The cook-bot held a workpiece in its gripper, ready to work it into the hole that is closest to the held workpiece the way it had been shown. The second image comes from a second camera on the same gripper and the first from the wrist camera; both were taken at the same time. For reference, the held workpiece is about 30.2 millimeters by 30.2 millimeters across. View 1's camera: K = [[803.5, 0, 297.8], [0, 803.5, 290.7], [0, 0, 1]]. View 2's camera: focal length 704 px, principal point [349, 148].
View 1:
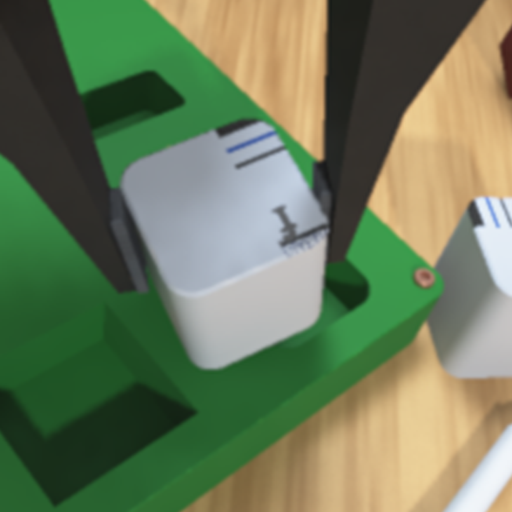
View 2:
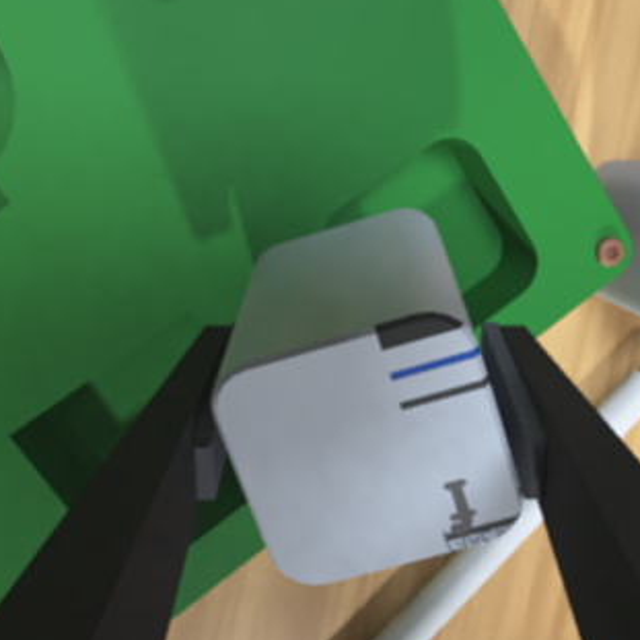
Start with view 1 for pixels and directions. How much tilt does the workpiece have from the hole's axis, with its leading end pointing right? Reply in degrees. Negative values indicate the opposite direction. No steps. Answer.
9
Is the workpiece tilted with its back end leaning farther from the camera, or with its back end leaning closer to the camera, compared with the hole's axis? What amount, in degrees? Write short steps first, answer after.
Leading end at [235, 289]
30 mm back along its center line: [224, 218]
If it were straight, that would be at [259, 194]
The difference has a component of 28.4 px closer to the camera
At about 3.94 px/mm, that's 28.4 / 3.94 = 7.2 mm
Its back end leans asin(7.2 / 30) = 14° that way, so its leading end points farther from the camera
Final answer: 14° closer
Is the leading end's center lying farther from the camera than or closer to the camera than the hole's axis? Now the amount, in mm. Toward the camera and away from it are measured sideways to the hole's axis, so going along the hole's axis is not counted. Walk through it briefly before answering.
View 1: leading end at [235, 289], hole at [286, 275]
View 2: leading end at [363, 310], hole at [434, 252]
Let g be the gap along the axis, d the offset away from view 1's camera, and s the offset to the right in view 1
s ≈ -10.1 mm
In view 1 it looks -6.5 mm out along the axis: 0.64 g + 0.77 d + 0.03 s = -6.5
In view 2 it looks 13.9 mm across the axis (down is positive): -0.98 d - 0.18 s = 13.9
Solving: g = 5.2 mm, d = -12.3 mm
Final answer: 12.3 mm closer
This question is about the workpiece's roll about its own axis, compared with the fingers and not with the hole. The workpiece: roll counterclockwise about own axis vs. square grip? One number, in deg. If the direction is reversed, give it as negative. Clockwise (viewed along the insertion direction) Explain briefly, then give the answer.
Across its leading end, its midline runs from [173, 317] to [295, 263]
Square in the fingers, that would run from [167, 299] to [301, 280]
So it's rolled about 17° counterclockwise
Final answer: 17
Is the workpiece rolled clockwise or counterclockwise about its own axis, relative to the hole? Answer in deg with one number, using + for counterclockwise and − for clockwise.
-14
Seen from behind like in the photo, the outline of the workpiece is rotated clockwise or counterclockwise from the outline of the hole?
clockwise
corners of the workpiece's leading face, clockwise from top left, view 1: [147, 263], [266, 212], [325, 317], [200, 375]
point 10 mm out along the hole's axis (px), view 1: [296, 247]
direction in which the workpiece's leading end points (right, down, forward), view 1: [-0.01, 0.43, 0.90]
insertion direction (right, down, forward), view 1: [-0.21, 0.59, 0.78]
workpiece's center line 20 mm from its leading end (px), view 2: [366, 379]
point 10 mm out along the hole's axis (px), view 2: [456, 265]
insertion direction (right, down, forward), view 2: [-0.24, -0.07, 0.97]
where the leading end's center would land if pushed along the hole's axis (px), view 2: [356, 302]
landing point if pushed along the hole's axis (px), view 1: [231, 303]
